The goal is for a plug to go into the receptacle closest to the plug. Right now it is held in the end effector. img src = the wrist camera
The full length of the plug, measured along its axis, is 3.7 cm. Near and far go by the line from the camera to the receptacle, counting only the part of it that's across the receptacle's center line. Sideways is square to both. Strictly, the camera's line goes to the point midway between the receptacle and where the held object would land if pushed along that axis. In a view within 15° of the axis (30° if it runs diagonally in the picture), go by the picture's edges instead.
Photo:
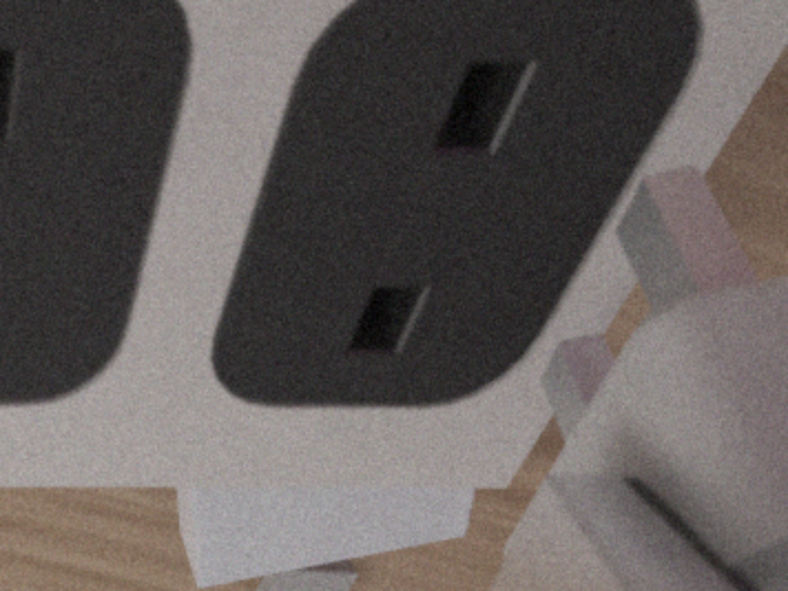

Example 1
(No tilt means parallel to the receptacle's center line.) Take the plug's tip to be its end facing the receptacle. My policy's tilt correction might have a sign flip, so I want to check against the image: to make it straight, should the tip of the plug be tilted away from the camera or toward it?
The tip should be tilted away from the camera.
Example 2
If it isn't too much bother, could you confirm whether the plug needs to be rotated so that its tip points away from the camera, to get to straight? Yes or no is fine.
Yes
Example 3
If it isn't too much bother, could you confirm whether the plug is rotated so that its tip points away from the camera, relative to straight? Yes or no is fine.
No
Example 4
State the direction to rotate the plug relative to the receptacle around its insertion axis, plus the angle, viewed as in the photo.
clockwise, 17°
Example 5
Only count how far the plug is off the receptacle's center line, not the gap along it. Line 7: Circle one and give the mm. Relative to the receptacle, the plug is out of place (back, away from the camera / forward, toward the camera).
Back, away from the camera, 10.6 mm
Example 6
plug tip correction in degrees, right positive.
-10
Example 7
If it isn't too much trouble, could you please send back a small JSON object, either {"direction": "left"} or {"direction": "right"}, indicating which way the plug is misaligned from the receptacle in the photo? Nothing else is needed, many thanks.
{"direction": "right"}
